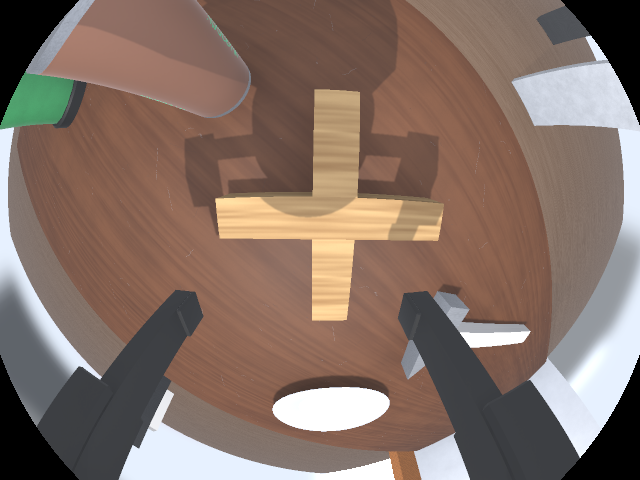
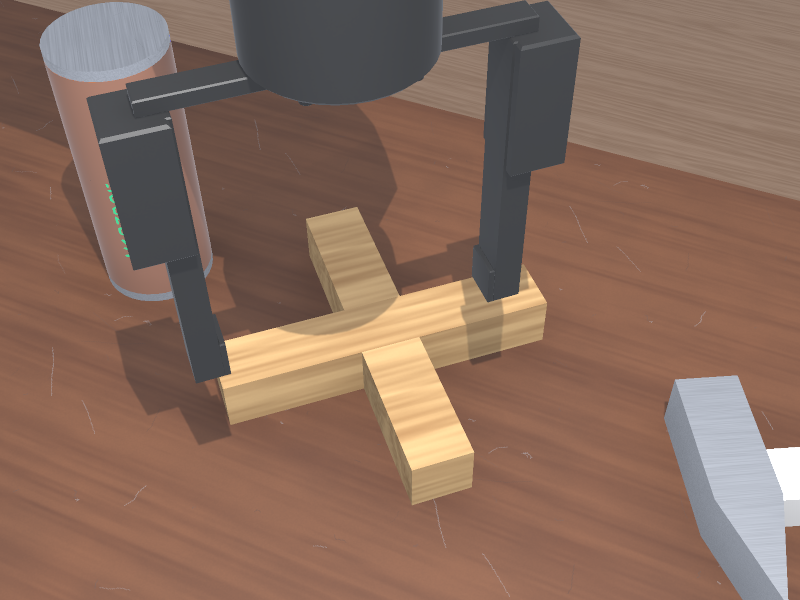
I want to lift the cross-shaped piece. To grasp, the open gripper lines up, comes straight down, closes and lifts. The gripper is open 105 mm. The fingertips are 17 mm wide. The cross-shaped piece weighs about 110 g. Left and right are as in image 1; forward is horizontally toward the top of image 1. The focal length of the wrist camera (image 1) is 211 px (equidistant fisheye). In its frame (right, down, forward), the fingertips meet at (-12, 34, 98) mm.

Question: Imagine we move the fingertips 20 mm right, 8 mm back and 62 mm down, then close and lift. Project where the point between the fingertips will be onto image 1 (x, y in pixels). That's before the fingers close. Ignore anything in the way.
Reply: (328, 266)

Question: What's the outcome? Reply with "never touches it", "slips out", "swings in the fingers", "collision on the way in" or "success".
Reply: success
